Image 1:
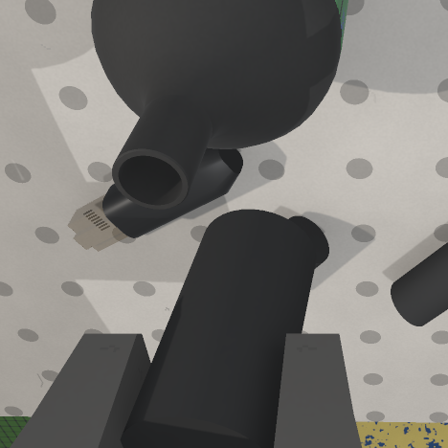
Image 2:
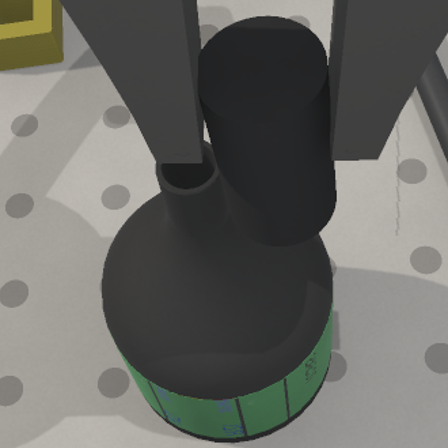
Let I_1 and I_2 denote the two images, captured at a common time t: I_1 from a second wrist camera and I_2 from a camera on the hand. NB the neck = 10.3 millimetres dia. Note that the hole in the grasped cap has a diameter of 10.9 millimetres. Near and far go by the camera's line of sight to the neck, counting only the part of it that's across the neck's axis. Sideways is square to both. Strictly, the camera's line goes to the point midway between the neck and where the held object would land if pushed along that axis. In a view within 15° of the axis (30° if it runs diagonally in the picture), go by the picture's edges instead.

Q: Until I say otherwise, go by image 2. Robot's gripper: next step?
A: Tilt the grasped cap's tail end 3 degrees to the right, pivoting on its leading end. Shift the grasped cap 13 mm to the left and 11 mm away from the viewer. Then slide it straight on.

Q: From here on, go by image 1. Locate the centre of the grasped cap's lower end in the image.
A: (259, 250)

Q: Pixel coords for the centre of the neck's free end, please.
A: (150, 181)

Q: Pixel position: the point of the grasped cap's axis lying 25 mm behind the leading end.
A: (208, 422)

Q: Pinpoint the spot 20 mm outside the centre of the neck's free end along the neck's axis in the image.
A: (94, 299)

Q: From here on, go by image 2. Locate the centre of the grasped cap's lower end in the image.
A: (282, 199)

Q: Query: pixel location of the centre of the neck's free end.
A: (188, 165)

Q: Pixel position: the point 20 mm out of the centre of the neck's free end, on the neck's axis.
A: (168, 81)

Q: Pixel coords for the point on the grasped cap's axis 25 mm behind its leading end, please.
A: (264, 90)

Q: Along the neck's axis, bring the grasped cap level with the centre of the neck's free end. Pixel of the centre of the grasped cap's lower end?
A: (283, 211)

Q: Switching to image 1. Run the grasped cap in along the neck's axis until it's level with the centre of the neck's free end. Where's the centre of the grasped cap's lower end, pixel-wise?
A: (263, 233)
